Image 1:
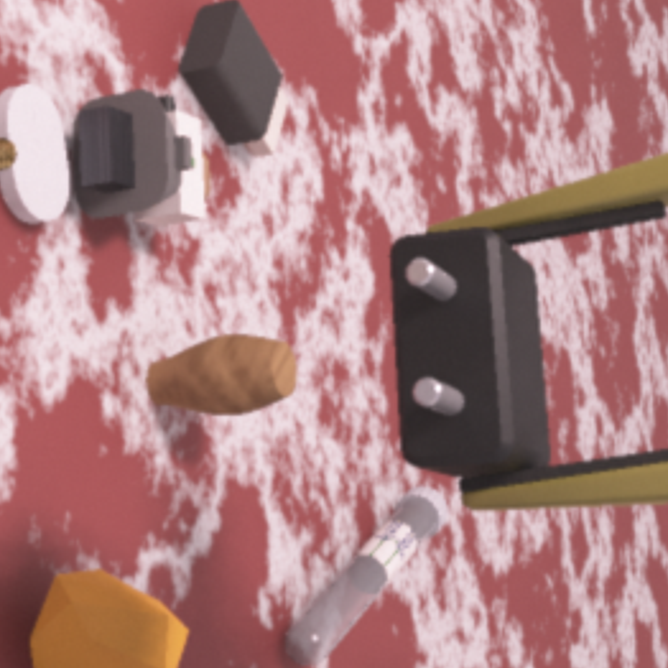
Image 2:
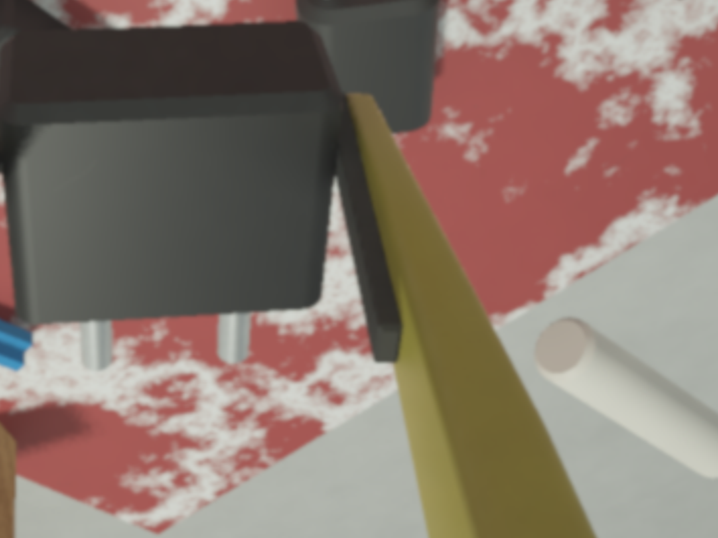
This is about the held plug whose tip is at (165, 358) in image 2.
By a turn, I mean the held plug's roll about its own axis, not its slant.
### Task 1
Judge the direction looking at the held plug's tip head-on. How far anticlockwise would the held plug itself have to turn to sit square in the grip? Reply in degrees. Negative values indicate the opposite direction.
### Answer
5

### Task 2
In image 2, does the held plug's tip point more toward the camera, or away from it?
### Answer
Away

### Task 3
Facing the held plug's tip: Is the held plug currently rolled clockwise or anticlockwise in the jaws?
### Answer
Clockwise

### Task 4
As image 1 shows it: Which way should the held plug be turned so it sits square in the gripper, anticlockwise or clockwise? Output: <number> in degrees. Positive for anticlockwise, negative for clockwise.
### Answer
5
